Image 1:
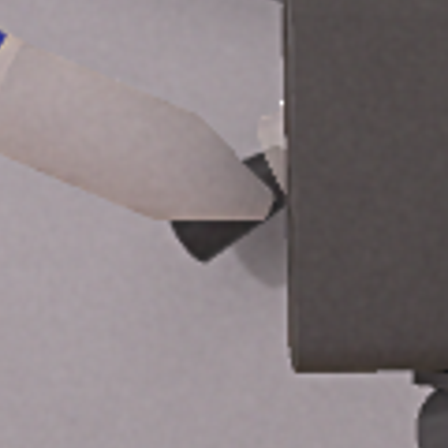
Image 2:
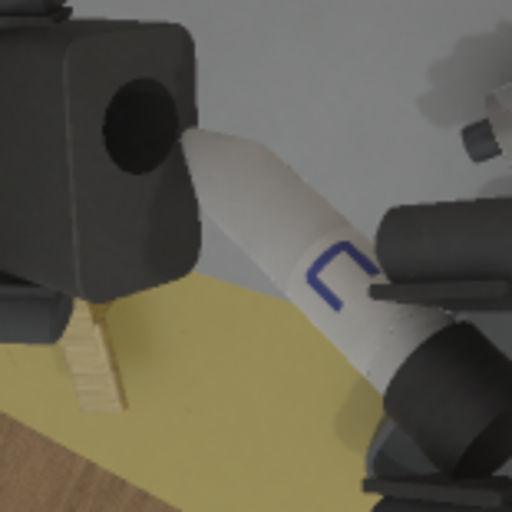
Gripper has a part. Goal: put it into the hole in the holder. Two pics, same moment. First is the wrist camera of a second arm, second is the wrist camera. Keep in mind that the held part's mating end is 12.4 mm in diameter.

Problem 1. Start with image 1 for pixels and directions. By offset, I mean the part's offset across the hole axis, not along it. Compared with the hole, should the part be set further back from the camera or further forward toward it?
Further forward
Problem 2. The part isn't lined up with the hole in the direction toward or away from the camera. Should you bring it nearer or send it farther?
Nearer
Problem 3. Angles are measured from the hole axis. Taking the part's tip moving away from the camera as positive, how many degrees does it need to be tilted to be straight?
-7°
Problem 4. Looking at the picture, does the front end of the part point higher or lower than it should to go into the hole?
lower
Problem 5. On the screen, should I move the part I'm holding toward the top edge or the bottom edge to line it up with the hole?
bottom
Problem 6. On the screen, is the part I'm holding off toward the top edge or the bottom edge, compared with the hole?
top
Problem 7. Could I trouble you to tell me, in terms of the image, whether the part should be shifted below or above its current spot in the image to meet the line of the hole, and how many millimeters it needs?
Below, 2 mm
